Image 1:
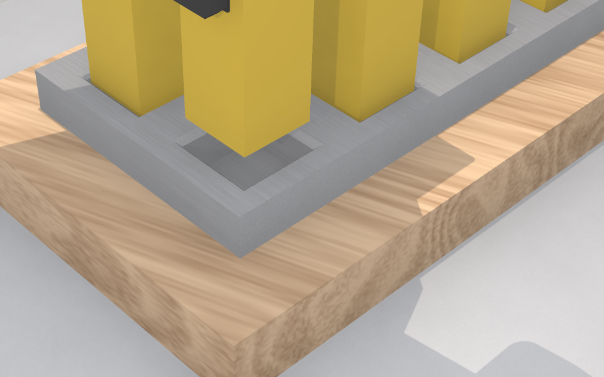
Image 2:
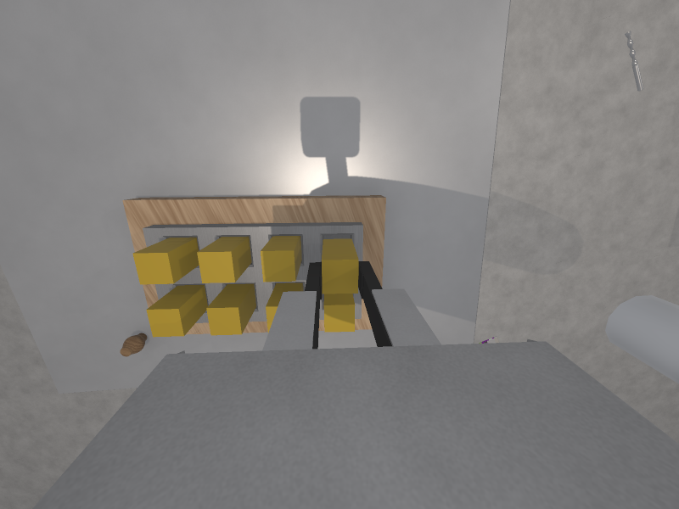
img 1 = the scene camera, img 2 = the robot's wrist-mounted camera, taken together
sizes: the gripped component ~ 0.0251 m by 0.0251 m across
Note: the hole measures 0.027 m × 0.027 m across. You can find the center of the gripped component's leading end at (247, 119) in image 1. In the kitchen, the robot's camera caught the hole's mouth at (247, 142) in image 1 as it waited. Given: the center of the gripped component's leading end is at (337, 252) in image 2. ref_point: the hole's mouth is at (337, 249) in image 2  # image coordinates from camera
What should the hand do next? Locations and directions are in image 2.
It's lined up and straight, so push it straight in.
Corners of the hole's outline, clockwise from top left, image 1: (181, 141), (250, 104), (313, 144), (244, 184)
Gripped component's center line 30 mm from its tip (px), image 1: (247, 29)
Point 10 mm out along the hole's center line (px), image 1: (247, 114)
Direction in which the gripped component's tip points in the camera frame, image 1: [-0.03, 0.77, 0.63]
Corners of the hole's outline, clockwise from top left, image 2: (322, 235), (352, 235), (351, 263), (323, 263)
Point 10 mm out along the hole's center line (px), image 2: (337, 253)
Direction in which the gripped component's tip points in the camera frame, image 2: [-0.03, -0.29, 0.96]
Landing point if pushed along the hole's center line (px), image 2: (337, 249)
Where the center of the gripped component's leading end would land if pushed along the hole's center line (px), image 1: (247, 142)
